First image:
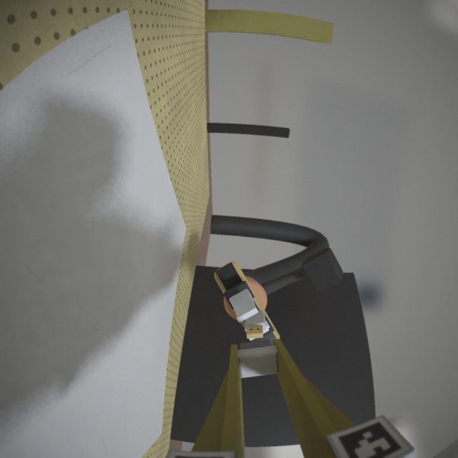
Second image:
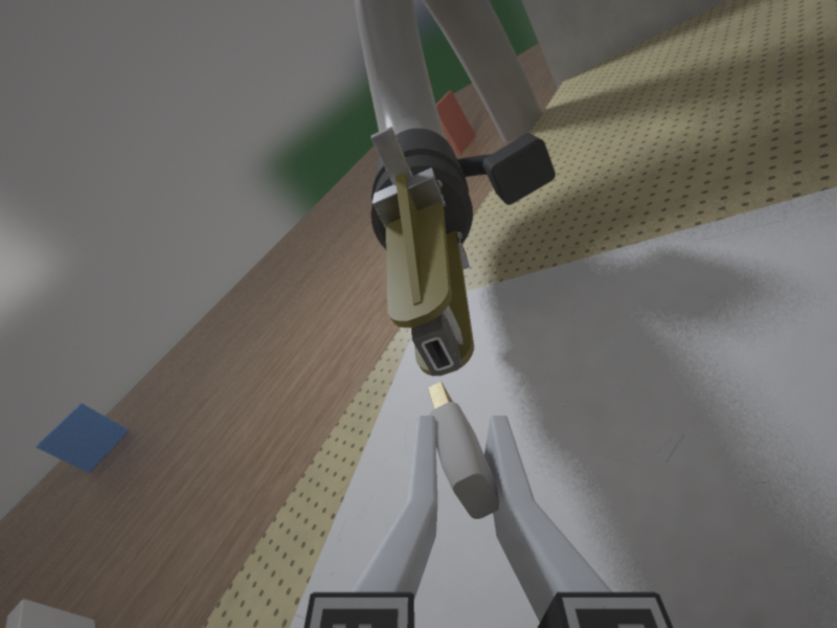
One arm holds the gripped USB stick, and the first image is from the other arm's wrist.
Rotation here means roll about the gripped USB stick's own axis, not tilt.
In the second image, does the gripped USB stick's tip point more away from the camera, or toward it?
away
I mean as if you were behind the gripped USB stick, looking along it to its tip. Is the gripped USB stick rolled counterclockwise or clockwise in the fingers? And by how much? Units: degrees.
counterclockwise, 26 degrees
